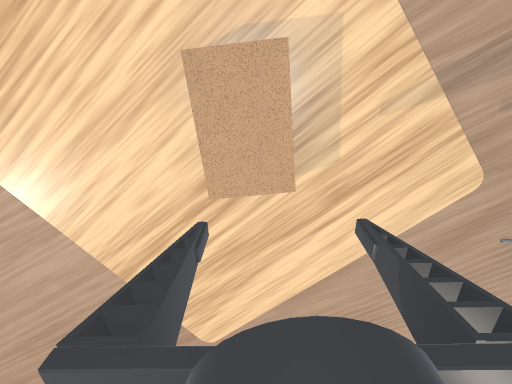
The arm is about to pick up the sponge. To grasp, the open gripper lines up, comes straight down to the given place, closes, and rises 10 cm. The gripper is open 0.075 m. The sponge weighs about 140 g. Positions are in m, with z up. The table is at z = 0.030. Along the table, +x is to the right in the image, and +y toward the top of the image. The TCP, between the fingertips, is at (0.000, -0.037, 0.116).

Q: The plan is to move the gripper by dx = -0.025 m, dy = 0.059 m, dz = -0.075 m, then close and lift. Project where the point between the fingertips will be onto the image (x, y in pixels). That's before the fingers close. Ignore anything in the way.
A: (239, 96)

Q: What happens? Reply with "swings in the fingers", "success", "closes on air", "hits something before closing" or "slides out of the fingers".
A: success
